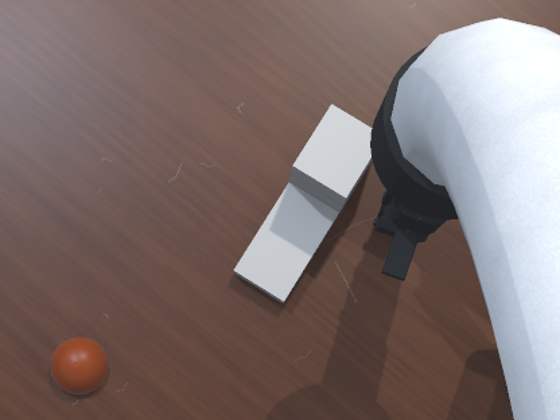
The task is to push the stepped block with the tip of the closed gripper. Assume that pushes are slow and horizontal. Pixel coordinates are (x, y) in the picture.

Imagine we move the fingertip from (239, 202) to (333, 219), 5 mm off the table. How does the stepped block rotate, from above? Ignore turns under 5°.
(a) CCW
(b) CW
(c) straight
a

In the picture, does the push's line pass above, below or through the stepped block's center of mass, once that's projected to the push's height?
Below it

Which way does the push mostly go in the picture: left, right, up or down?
right
